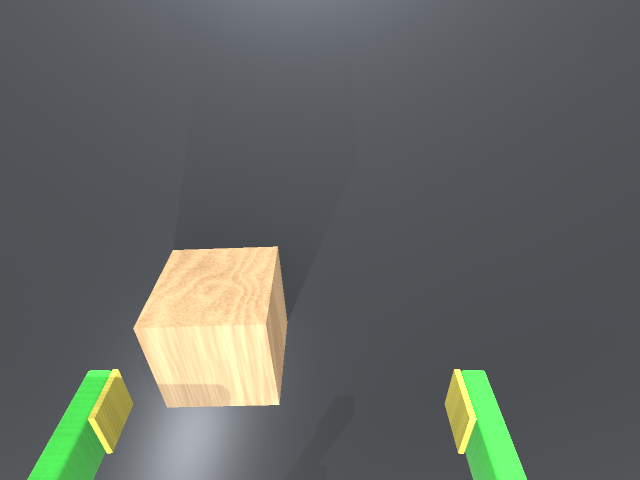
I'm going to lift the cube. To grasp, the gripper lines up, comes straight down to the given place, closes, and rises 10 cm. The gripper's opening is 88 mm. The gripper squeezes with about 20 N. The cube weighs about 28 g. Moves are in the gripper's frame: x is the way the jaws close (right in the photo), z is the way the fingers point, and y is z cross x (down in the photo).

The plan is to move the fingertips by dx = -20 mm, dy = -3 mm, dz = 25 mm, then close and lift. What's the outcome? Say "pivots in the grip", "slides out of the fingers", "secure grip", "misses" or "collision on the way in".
secure grip
